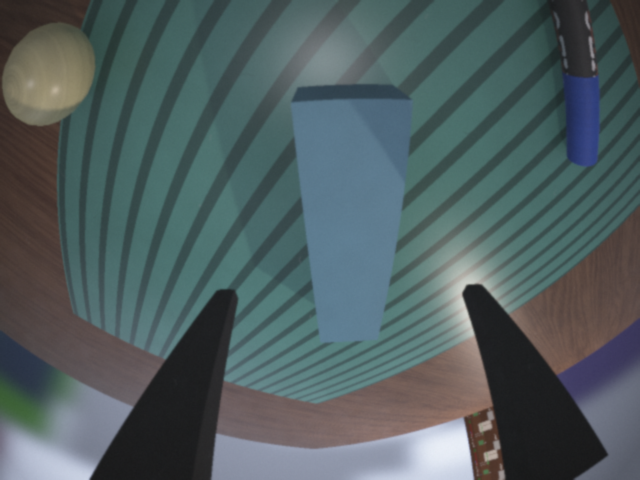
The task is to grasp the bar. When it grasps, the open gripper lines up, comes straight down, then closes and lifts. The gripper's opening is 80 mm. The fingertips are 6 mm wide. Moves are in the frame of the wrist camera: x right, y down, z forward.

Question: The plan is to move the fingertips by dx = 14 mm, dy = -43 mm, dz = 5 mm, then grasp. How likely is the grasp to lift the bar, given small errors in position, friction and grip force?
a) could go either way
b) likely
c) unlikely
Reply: b

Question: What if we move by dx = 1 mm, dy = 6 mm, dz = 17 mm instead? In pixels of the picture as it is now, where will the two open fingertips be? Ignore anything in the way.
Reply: [251, 301] and [446, 296]

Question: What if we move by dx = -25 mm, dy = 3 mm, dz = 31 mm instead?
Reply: [207, 286] and [380, 286]

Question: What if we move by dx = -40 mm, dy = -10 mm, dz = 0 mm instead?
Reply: [141, 261] and [356, 262]
